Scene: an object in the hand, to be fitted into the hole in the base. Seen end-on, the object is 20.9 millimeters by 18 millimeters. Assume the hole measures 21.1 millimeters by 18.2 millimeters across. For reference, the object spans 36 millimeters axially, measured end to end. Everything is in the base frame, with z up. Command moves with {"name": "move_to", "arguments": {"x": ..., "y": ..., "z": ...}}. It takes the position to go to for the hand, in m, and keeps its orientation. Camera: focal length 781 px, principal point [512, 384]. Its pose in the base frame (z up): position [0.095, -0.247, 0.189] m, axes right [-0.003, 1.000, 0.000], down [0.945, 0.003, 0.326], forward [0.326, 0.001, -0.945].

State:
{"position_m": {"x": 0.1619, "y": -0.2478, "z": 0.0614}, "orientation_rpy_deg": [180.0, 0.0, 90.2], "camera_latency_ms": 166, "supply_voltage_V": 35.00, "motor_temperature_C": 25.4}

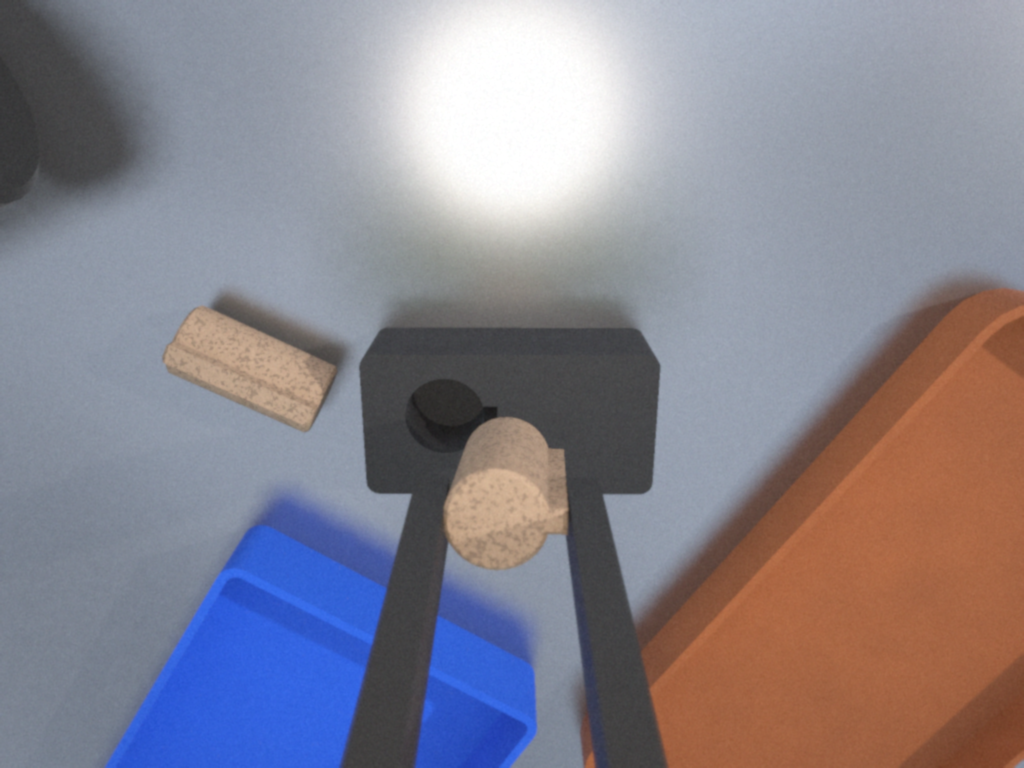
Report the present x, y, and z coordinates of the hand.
{"x": 0.1619, "y": -0.2478, "z": 0.0614}

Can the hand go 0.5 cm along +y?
{"name": "move_to", "arguments": {"x": 0.1619, "y": -0.2428, "z": 0.0614}}

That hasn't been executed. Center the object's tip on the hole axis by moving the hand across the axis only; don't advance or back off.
{"name": "move_to", "arguments": {"x": 0.1587, "y": -0.2620, "z": 0.0614}}

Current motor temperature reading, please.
25.4 C
